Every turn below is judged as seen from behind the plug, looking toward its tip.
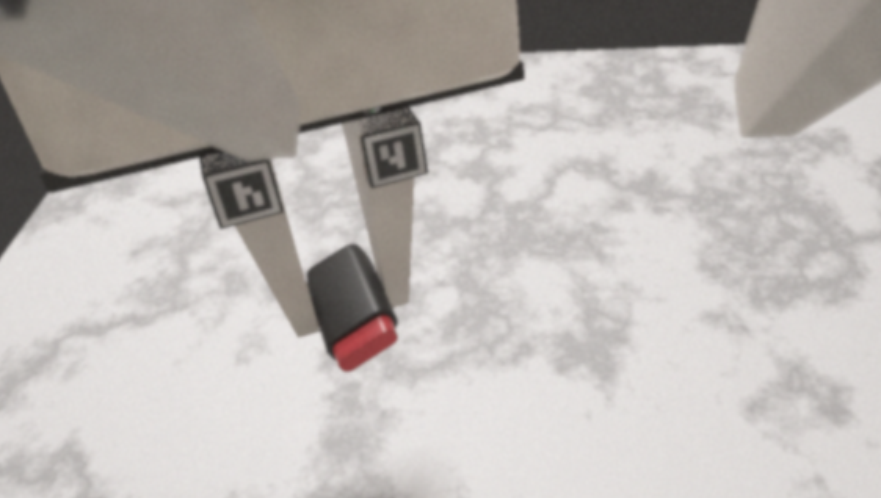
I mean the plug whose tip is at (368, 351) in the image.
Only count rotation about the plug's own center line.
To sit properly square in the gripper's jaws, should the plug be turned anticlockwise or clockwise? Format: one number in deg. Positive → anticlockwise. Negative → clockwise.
20
